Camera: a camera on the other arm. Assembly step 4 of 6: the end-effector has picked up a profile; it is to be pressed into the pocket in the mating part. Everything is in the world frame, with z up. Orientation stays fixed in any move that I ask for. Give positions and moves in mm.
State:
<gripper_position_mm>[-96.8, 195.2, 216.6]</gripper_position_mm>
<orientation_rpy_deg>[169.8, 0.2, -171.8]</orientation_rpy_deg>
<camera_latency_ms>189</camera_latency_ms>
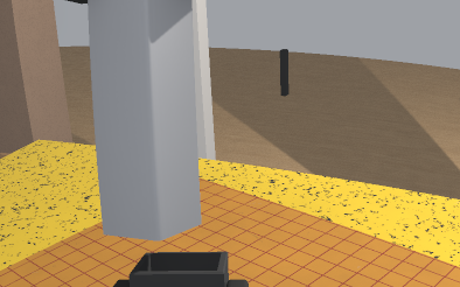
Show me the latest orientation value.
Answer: [169.8, 0.2, -171.8]
